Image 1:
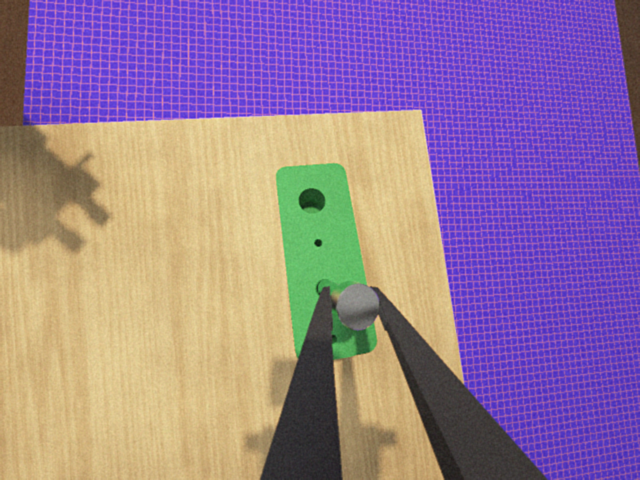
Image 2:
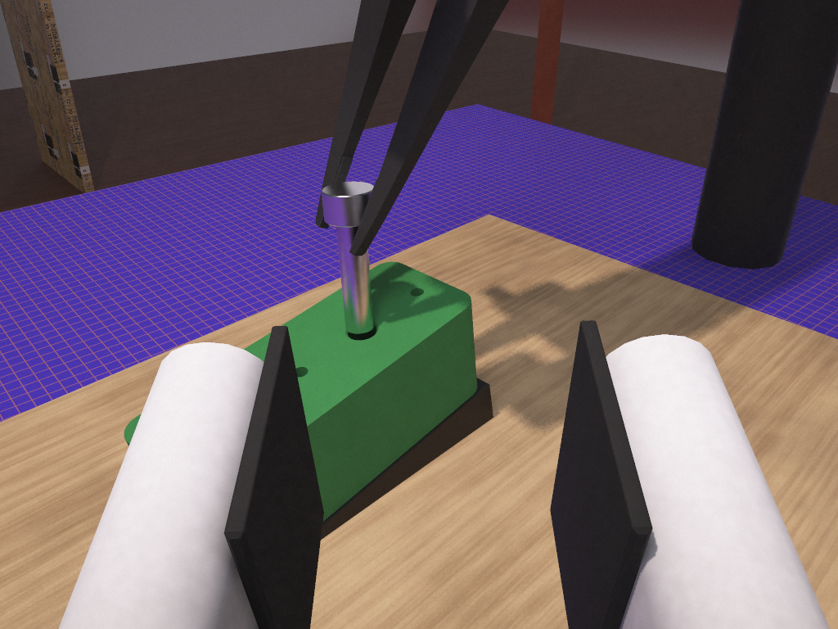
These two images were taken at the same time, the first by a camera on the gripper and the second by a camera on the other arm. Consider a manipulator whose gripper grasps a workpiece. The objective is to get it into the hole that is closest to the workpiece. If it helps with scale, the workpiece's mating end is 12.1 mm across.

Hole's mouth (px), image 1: (325, 288)
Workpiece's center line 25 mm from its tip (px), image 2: (355, 273)
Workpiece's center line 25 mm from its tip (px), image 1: (336, 293)
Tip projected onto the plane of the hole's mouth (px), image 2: (360, 329)
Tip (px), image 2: (359, 327)
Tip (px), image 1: (326, 287)
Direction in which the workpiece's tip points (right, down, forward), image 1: [-0.22, 0.06, 0.97]
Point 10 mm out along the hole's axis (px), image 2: (358, 311)
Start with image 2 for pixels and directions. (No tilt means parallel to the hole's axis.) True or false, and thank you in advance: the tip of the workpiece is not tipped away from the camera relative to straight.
True
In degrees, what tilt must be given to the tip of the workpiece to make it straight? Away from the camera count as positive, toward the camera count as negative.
+11°
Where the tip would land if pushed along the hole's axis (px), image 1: (325, 288)
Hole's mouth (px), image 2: (362, 329)
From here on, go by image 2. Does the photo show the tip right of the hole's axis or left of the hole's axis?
Left
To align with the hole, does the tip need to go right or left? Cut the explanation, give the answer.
Right
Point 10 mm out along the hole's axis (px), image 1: (326, 288)
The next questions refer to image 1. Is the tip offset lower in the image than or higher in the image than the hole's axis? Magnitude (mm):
0.6 mm higher
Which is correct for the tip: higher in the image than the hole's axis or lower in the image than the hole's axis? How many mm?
0.6 mm higher
